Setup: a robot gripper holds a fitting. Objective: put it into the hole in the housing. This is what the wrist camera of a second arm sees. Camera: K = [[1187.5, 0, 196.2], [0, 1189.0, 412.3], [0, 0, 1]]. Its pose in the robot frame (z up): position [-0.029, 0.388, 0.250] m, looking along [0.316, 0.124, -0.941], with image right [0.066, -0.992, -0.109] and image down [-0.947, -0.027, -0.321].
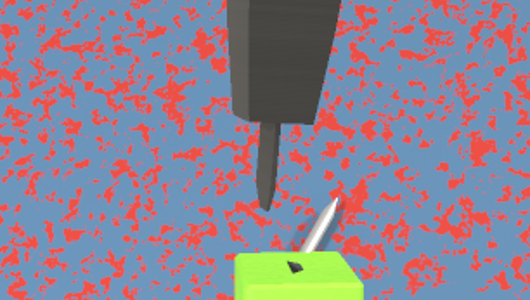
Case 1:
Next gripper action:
Swing the fitting's rear end 4.3° left, pivoting on its tip. Turn it 10.5° clockwise, as seen from its rear end. Move the fitting 3.1 mm right and 1.2 mm away from the camera. Then push it straight in.

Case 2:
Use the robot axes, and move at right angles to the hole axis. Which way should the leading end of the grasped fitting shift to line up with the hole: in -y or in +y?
-y

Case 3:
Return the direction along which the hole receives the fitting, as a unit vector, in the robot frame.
[-0.80, 0.00, -0.60]

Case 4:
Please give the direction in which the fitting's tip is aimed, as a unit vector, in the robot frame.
[-0.79, 0.08, -0.61]
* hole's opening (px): (295, 266)
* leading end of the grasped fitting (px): (265, 209)
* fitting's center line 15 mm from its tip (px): (278, 49)
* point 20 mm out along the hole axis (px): (298, 59)
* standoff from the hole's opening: 6.0 mm
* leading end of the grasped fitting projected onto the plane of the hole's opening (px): (264, 269)
